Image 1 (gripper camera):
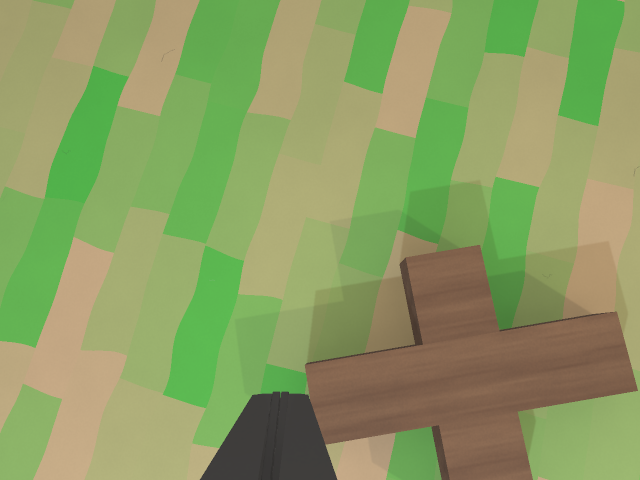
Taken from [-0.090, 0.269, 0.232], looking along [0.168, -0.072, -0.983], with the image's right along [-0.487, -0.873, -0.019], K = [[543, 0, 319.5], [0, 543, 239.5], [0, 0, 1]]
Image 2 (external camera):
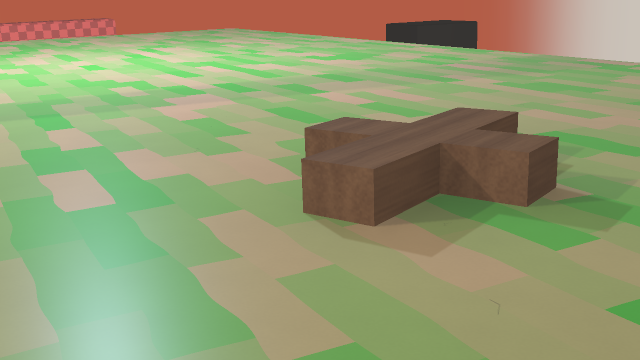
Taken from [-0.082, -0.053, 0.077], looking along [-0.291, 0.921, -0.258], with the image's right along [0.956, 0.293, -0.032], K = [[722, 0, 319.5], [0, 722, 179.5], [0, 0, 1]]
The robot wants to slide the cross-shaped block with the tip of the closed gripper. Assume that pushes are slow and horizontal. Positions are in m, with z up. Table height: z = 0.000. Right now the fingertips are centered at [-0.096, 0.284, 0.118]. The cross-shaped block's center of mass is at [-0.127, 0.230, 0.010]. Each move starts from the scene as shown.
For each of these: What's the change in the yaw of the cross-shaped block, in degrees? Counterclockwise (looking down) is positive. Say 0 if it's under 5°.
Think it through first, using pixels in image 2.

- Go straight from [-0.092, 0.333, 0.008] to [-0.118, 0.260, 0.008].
Center of mass: [423, 156]
Path: [523, 117] to [455, 145]
Looking along the push, its line passes 0.001 m right of the center of mass.
That leaves almost no lever to turn it.
Answer: 0

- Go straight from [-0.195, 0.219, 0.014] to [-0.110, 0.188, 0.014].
Center of mass: [423, 156]
Path: [257, 145] to [455, 172]
Looking along the push, its line passes 0.033 m right of the center of mass.
Pushing on the right turns it counterclockwise.
Answer: 40

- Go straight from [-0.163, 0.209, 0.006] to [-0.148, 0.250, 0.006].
Center of mass: [423, 156]
Path: [325, 173] to [385, 151]
Looking along the push, its line passes 0.026 m left of the center of mass.
Pushing on the left turns it clockwise.
Answer: -34

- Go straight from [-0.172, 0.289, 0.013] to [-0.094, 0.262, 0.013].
Center of mass: [423, 156]
Path: [353, 118] to [513, 134]
Looking along the push, its line passes 0.041 m left of the center of mass.
Pushing on the left turns it clockwise.
Answer: -31

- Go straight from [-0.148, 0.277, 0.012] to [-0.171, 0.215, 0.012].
Center of mass: [423, 156]
Path: [395, 126] to [310, 154]
Looking along the push, its line passes 0.035 m right of the center of mass.
Pushing on the right turns it counterclockwise.
Answer: 41

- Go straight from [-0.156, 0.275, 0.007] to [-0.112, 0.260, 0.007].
Center of mass: [423, 156]
Path: [378, 138] to [469, 149]
Looking along the push, its line passes 0.033 m left of the center of mass.
Pushing on the left turns it clockwise.
Answer: -18

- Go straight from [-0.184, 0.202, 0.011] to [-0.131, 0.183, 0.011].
Center of mass: [423, 156]
Path: [268, 164] to [390, 183]
Looking along the push, its line passes 0.046 m right of the center of mass.
Pushing on the right turns it counterclockwise.
Answer: 24

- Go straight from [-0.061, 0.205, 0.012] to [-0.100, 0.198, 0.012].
Center of mass: [423, 156]
Path: [603, 174] to [486, 175]
Looking along the push, its line passes 0.037 m left of the center of mass.
Pushing on the left turns it clockwise.
Answer: -21
